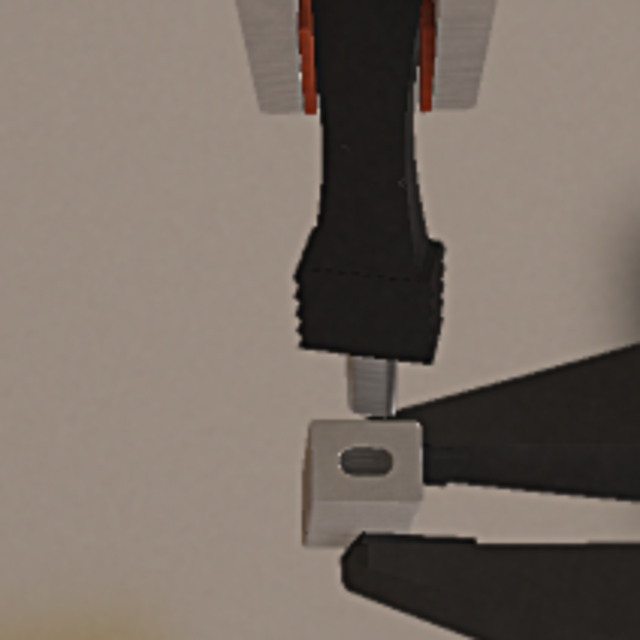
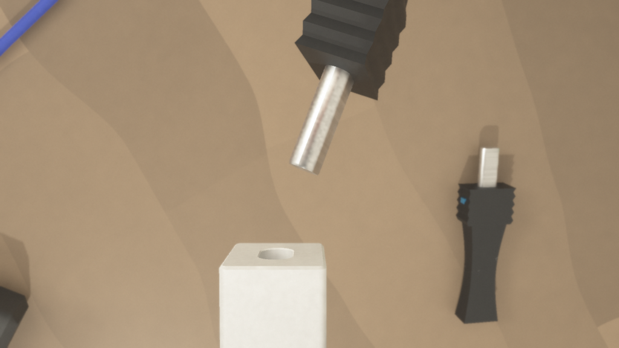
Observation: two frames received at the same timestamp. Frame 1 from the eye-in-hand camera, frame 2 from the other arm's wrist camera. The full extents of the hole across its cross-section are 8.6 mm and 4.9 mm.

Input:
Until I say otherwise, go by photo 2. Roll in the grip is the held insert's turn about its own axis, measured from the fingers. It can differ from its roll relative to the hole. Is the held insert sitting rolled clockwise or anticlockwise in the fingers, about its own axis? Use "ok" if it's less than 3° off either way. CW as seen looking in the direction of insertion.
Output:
Clockwise

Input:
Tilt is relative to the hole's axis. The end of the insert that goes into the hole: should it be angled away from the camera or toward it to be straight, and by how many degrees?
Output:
Away from the camera, 5°

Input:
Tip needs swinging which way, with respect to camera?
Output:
Away from the camera.

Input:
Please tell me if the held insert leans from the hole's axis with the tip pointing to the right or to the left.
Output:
Left

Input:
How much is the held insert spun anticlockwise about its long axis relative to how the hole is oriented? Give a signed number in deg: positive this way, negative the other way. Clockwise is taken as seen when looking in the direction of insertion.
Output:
-13

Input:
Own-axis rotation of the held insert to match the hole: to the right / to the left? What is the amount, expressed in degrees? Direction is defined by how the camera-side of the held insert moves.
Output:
Right, 13°

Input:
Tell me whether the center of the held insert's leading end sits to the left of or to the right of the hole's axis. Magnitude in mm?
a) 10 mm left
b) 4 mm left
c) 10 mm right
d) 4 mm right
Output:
d

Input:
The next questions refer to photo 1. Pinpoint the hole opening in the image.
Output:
[366, 461]

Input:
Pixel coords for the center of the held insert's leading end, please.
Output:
[372, 406]

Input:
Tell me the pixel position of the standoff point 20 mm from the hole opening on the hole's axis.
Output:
[379, 412]

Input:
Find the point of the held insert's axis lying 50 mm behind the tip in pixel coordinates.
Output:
[368, 128]

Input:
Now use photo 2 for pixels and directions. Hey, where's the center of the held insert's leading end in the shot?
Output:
[303, 169]

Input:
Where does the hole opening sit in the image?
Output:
[276, 253]

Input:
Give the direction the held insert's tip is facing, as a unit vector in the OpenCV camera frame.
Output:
[-0.36, 0.93, -0.04]

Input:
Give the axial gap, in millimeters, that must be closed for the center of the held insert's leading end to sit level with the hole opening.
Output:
13 mm

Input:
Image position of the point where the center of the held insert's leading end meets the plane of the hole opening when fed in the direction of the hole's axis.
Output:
[303, 253]

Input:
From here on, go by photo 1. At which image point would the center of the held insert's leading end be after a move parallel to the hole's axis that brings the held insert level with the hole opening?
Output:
[364, 437]

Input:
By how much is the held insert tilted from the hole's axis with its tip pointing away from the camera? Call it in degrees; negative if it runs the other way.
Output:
-19

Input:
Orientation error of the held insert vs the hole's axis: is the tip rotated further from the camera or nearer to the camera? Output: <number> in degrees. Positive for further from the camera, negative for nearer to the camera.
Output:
-19
